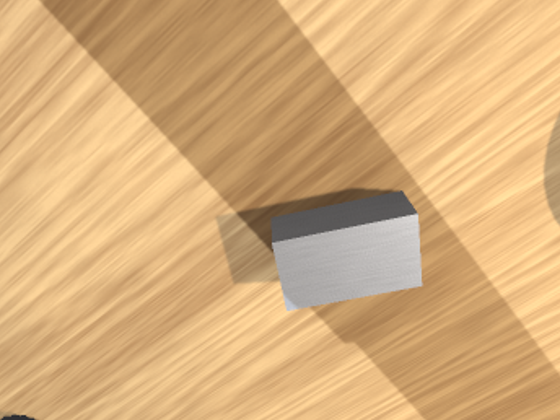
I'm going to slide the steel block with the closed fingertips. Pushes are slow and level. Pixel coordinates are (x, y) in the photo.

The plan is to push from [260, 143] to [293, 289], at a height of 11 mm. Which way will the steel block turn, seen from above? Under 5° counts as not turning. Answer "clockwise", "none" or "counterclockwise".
counterclockwise

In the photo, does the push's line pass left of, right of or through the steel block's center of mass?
Left of it

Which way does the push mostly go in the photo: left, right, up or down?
down
